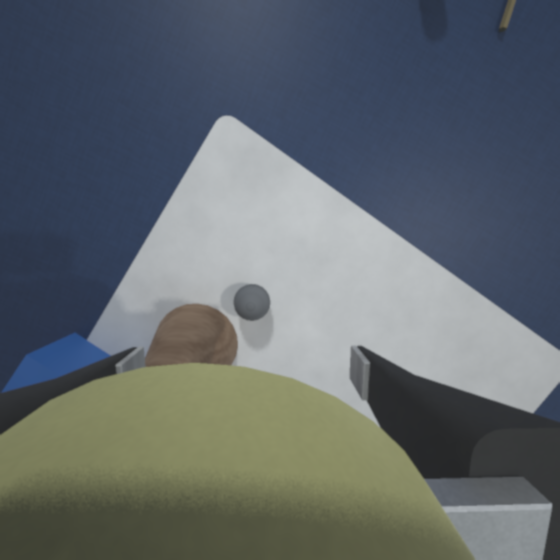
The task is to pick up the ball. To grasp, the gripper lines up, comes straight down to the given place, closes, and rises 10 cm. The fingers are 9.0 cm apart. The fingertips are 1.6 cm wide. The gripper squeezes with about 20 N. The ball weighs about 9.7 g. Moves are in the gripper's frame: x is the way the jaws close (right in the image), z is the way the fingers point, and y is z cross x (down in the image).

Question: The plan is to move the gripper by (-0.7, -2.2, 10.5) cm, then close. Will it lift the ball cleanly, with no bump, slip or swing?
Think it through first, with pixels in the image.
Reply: Open fingertips: (197, 279) and (305, 279)
Their height above the table: 1.8 cm
Way in: clear.
The fingers overlap it by 0.7 cm from their tips.
They meet a corner or a slope.
That's too steep for friction to hold.
Answer: No.

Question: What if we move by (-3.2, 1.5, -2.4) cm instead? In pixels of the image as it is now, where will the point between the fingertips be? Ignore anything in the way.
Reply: (152, 434)

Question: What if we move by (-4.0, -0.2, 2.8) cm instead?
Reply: (179, 336)

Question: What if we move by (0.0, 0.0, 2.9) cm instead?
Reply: (253, 338)

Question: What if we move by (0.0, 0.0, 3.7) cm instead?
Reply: (254, 332)

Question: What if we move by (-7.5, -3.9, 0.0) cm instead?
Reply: (65, 275)

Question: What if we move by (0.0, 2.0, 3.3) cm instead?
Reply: (254, 368)

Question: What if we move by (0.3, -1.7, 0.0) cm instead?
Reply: (255, 325)
